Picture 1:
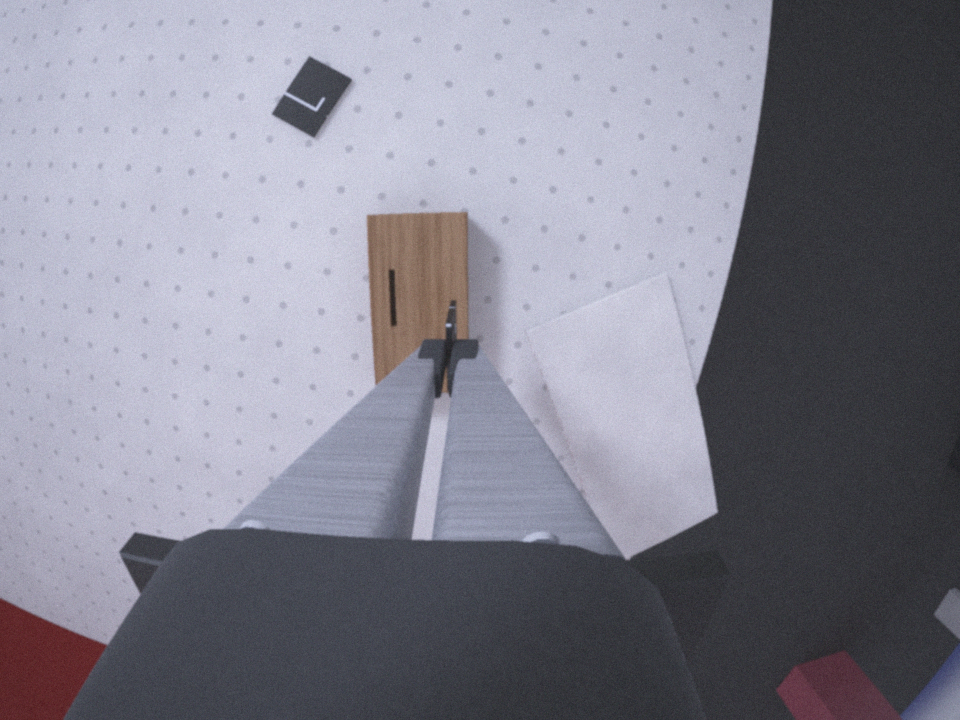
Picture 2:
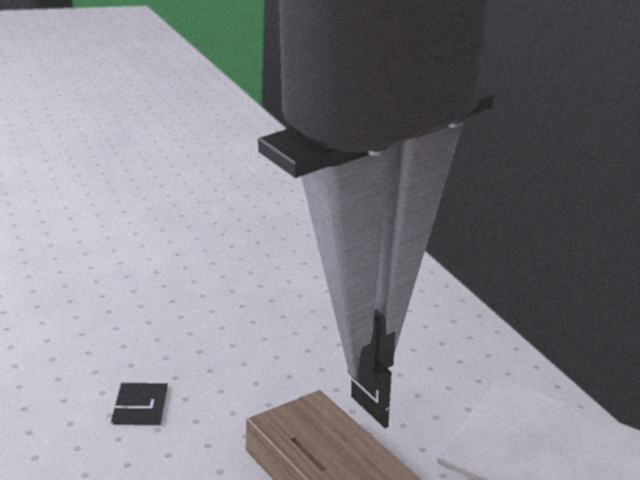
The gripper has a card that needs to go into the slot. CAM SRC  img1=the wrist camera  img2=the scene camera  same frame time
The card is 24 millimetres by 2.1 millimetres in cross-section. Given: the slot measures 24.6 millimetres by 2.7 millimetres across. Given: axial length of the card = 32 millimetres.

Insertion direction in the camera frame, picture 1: [-0.12, -0.29, 0.95]
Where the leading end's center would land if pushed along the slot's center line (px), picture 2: (365, 446)
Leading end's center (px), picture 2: (369, 411)
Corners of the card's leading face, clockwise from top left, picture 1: (450, 299), (456, 299), (457, 358), (452, 358)
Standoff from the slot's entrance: 19 mm
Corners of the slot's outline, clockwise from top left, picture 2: (289, 439), (294, 437), (327, 469), (322, 471)
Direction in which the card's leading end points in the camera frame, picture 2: [0.00, 0.83, 0.56]
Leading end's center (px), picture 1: (454, 329)

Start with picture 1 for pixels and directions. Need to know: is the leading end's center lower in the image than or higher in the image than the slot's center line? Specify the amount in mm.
Lower, 10 mm

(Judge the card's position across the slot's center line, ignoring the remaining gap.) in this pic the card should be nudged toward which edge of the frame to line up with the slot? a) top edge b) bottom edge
a
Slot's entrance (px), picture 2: (308, 453)
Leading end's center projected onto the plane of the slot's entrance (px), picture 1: (451, 318)
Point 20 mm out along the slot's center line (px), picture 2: (310, 417)

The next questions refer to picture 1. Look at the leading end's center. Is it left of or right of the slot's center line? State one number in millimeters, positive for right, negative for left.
25

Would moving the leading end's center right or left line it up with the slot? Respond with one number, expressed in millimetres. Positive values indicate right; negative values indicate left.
-25
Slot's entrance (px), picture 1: (392, 298)

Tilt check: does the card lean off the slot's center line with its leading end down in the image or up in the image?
Up

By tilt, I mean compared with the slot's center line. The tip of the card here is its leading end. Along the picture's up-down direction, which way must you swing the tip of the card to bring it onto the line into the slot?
Downward

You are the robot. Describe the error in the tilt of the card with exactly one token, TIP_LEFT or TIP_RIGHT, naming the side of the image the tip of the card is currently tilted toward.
TIP_RIGHT

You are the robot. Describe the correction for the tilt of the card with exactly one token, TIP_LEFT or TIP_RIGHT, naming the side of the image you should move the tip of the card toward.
TIP_LEFT
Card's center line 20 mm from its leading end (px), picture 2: (370, 378)
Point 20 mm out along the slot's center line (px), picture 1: (389, 307)
